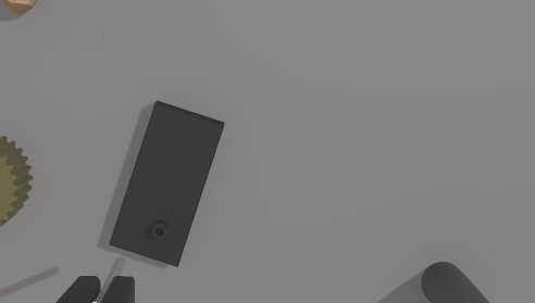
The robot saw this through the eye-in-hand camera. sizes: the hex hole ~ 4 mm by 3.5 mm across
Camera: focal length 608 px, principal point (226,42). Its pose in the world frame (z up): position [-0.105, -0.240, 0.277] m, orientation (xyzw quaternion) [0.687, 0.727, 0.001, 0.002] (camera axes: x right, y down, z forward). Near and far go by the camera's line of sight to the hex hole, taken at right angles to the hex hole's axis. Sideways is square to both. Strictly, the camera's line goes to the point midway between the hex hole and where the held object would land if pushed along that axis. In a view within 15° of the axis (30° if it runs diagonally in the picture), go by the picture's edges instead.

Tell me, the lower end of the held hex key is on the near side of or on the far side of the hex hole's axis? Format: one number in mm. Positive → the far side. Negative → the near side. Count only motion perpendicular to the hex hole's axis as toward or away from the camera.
6

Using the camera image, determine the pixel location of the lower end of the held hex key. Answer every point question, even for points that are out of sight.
(120,261)

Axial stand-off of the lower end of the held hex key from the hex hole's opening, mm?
31 mm

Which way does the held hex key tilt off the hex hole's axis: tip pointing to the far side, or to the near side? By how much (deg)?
Far side, 8.9 degrees

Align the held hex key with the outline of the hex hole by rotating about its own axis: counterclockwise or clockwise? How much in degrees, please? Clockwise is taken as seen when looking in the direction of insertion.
Hard to tell from this view: somewhere between 41.0 degrees clockwise and 10.0 degrees clockwise. A closer look or another angle would help.

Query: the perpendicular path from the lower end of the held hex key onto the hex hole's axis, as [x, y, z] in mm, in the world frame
[-2.3, 11.4, 0.0]

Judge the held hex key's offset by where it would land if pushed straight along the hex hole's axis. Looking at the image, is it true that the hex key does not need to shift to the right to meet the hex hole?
No

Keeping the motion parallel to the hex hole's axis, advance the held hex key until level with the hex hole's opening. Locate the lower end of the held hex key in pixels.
(133,235)

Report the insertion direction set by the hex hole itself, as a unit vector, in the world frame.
[0.00, 0.00, -1.00]

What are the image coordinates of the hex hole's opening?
(159,231)

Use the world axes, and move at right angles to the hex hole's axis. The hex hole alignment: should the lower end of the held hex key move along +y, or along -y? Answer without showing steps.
+y

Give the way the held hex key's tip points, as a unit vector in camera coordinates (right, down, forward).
[-0.07, 0.13, 0.99]

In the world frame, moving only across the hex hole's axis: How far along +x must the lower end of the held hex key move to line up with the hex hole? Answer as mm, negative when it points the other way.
-2
